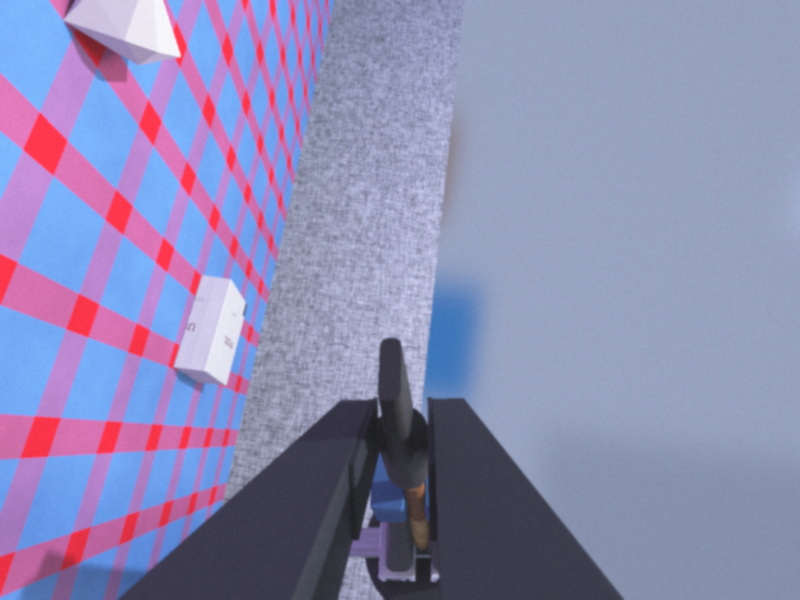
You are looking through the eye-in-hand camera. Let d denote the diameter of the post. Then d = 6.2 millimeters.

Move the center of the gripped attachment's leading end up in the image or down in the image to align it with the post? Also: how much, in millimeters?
up, 4 mm

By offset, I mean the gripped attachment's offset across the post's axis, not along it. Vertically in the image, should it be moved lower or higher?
Higher

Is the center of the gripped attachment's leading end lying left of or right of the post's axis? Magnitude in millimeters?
0 mm

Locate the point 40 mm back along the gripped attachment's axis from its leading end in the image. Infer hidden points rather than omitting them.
[394, 394]

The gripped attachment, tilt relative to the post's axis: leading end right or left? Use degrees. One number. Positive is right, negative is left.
0

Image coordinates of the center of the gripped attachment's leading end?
[407, 466]

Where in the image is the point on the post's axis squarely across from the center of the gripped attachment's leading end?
[409, 451]

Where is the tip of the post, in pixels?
[413, 479]

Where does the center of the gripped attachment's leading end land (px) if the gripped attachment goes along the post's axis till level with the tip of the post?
[412, 493]

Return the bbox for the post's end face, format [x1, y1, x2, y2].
[402, 469, 423, 490]

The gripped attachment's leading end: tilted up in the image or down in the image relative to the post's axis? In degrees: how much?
down, 1 degree

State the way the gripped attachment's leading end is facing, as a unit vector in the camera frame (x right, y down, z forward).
[0.06, 0.61, 0.79]
